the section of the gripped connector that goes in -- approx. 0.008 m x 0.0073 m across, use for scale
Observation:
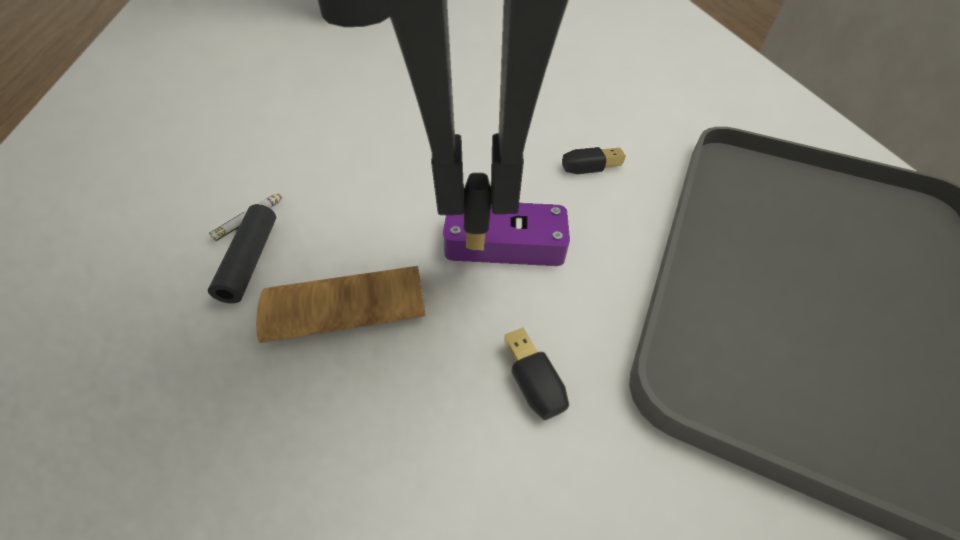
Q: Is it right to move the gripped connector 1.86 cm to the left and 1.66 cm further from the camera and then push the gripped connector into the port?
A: No. That move goes the wrong way. Tilt the gripped connector's back end 3° to the left, pivoting on its leading end. Roll it 5° clockwise, as seen from its back end. Shift the gripped connector 1.86 cm to the right and 1.66 cm further from the camera. Then guide it straight in.
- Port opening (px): [518, 222]
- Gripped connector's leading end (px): [474, 243]
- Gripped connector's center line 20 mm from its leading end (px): [476, 207]
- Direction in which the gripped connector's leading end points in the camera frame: [-0.06, 0.62, 0.78]
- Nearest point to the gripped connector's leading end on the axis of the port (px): [519, 218]
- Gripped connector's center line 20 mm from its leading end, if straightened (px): [474, 207]
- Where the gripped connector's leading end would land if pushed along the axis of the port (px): [474, 247]
